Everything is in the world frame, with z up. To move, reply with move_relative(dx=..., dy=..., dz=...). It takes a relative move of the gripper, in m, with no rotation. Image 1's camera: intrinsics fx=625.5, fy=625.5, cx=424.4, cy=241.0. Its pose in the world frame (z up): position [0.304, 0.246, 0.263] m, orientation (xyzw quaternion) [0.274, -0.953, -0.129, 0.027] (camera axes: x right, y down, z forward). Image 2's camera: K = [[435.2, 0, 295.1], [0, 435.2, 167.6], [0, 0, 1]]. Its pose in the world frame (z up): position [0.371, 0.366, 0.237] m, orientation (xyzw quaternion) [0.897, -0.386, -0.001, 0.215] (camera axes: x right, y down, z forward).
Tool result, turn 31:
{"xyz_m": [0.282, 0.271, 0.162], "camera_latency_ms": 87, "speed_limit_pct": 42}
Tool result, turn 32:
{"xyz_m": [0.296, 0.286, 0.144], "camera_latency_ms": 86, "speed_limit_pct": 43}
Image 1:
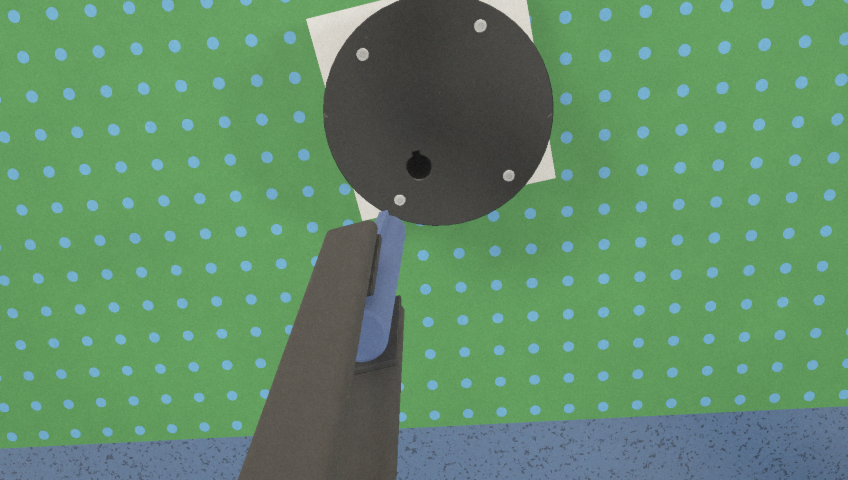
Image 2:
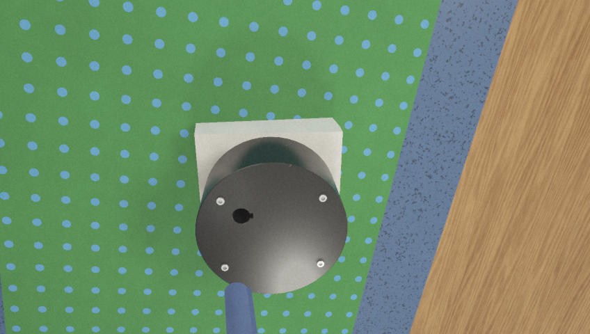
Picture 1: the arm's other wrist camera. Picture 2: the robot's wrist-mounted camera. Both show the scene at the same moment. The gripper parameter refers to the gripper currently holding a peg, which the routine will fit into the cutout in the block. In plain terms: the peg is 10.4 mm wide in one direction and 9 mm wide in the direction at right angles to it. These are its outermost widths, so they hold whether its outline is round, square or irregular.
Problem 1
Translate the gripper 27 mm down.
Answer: move_relative(dx=0.000, dy=0.000, dz=-0.027)

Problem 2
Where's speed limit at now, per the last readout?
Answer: 43%

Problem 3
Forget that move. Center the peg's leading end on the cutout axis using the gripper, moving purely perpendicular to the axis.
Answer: move_relative(dx=-0.006, dy=-0.005, dz=0.000)
